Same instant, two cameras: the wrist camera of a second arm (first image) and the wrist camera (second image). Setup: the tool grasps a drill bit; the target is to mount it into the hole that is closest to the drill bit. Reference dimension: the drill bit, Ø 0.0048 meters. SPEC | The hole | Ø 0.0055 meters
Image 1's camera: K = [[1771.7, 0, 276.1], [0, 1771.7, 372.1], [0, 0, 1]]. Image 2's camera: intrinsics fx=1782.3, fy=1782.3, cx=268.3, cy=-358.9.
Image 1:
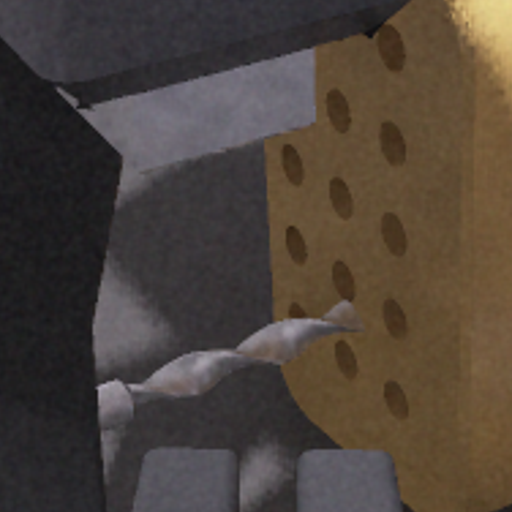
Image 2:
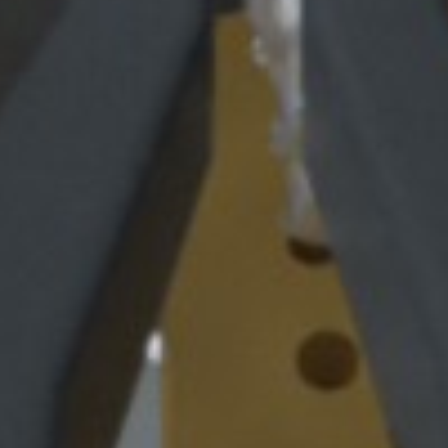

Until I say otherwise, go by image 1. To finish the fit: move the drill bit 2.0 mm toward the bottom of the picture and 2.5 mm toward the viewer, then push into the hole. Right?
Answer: No. That move goes the wrong way. Tilt the drill bit's back end 3.5 degrees away from the viewer, pivoting on its leading end. Shift the drill bit 2.0 mm toward the bottom of the picture and 2.5 mm away from the viewer. Then slide it straight in.
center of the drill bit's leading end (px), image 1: (354, 316)
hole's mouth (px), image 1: (394, 320)
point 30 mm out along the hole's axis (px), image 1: (173, 397)
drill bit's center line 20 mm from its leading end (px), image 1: (209, 369)
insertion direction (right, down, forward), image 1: [0.86, -0.30, 0.41]
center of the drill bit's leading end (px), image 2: (307, 230)
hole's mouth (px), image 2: (315, 238)
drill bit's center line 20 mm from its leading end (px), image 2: (289, 93)
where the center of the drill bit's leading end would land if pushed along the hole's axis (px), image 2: (308, 270)
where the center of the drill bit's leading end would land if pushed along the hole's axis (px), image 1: (398, 300)
